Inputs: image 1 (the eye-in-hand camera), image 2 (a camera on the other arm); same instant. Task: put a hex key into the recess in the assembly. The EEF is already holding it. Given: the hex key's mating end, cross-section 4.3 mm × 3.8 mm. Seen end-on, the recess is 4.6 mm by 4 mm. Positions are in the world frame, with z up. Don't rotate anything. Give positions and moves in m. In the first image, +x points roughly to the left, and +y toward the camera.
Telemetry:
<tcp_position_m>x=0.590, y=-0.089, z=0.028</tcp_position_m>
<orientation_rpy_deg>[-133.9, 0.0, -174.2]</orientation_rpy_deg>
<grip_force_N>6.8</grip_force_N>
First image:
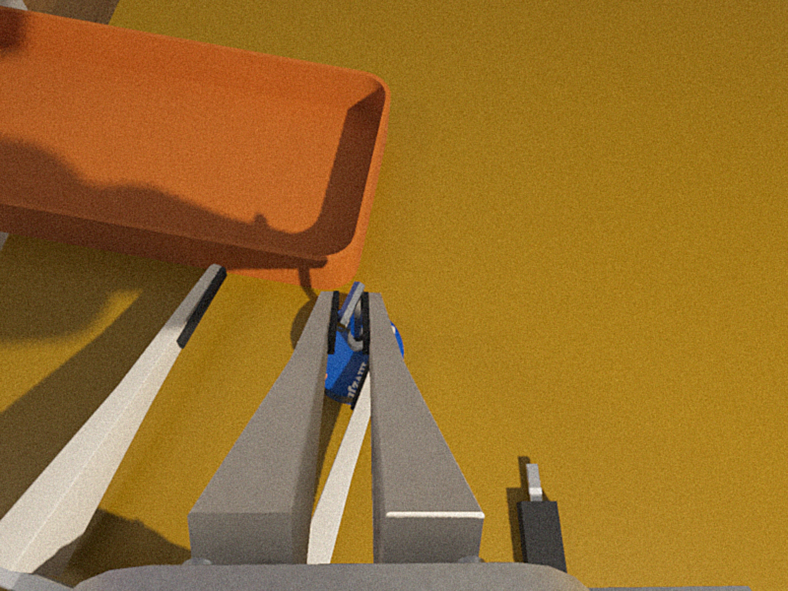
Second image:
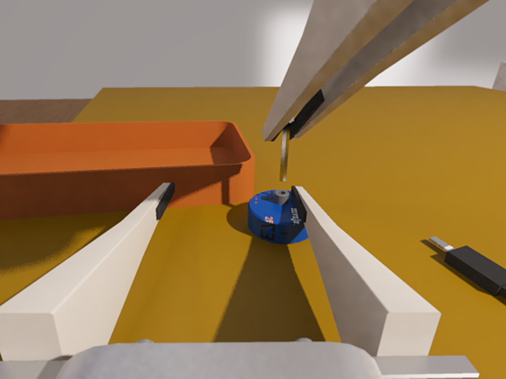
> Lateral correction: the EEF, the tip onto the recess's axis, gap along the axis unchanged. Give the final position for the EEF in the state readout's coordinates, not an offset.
x=0.589, y=-0.091, z=0.028

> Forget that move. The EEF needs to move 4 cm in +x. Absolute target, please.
x=0.630, y=-0.089, z=0.028
